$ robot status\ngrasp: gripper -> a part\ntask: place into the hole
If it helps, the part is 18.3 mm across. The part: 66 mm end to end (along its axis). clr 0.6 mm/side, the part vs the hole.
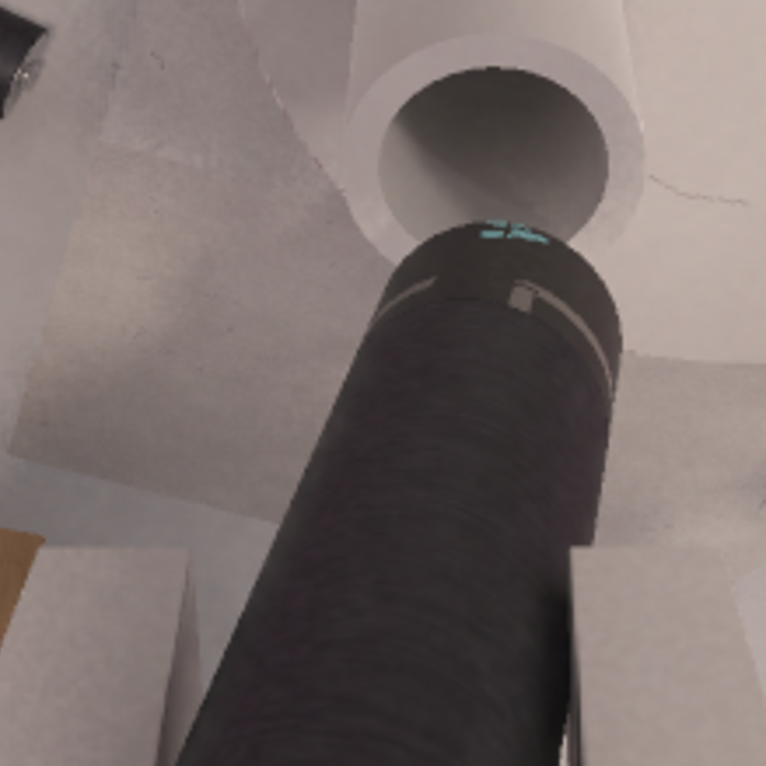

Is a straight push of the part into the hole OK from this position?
Not yet. Swing the part's back end 8° to the right and 12° away from the viewer, pivoting on its tip. Then guide it straight in.

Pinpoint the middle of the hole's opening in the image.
(493,168)

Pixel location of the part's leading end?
(499,335)

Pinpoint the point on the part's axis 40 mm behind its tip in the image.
(409,643)

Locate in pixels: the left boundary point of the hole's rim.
(378,171)

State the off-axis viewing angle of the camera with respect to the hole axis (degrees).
32°

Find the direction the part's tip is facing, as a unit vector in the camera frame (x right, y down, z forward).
[0.14, -0.23, 0.96]

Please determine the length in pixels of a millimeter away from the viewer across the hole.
10.2

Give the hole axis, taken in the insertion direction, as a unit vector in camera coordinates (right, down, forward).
[0.00, -0.42, 0.91]

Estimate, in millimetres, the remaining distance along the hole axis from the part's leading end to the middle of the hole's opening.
23.3 mm

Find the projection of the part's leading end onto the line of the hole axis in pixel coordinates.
(498,335)

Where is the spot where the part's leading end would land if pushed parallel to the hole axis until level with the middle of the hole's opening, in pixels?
(494,168)
